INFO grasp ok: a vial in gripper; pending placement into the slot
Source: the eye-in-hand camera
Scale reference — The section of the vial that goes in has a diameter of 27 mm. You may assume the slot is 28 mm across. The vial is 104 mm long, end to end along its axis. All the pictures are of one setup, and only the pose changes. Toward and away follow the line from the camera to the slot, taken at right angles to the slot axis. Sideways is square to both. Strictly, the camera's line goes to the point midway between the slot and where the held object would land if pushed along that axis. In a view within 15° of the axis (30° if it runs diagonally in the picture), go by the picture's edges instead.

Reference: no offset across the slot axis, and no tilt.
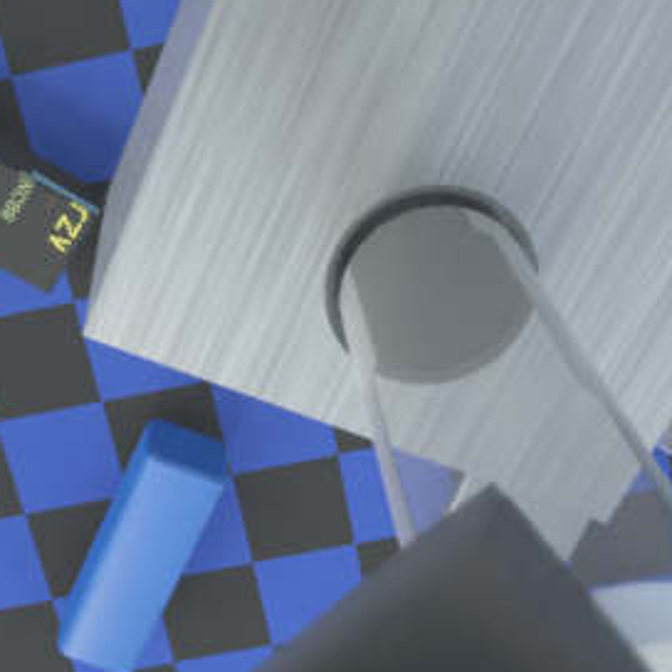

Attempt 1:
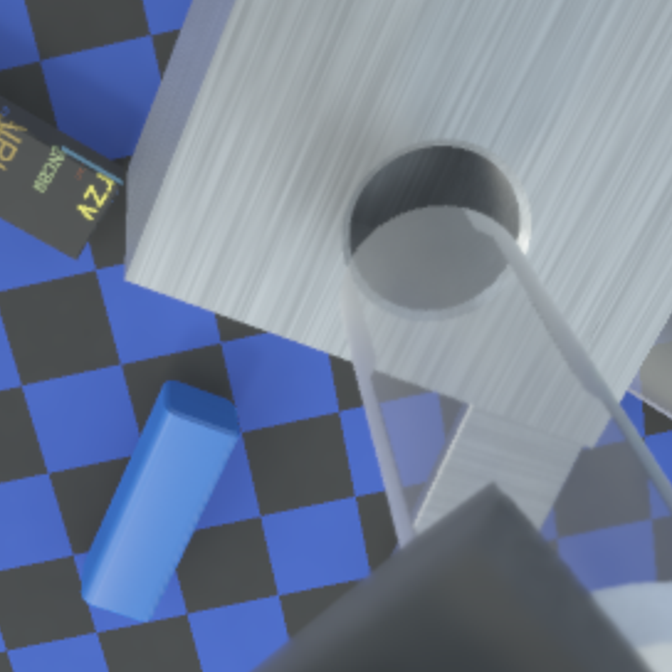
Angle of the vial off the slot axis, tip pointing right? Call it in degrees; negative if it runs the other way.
2
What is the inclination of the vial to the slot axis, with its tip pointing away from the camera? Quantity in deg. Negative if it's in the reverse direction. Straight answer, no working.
0
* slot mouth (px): (436, 233)
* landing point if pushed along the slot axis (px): (399, 232)
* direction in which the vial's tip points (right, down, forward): [0.00, -0.45, 0.89]

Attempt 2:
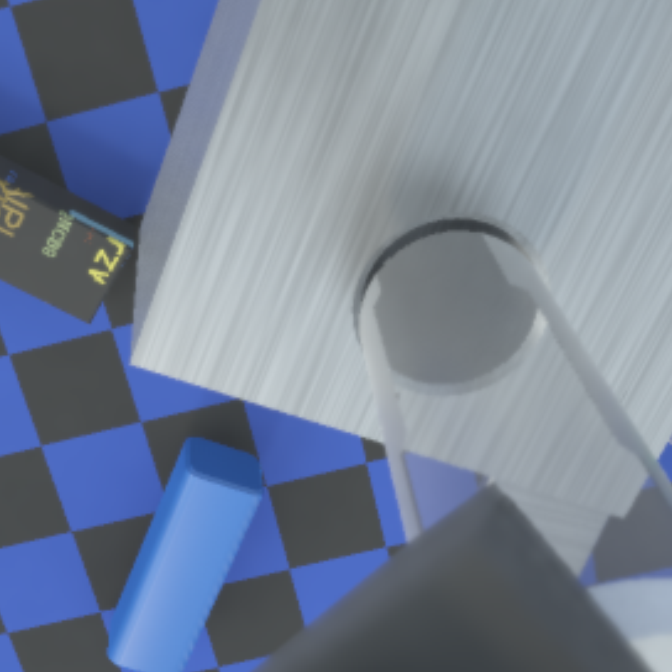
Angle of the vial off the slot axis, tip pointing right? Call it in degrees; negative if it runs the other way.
1
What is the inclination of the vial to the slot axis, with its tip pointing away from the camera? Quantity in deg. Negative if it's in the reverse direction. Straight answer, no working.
3
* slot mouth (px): (451, 307)
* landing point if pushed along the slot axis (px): (434, 281)
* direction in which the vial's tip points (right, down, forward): [0.03, -0.42, 0.91]
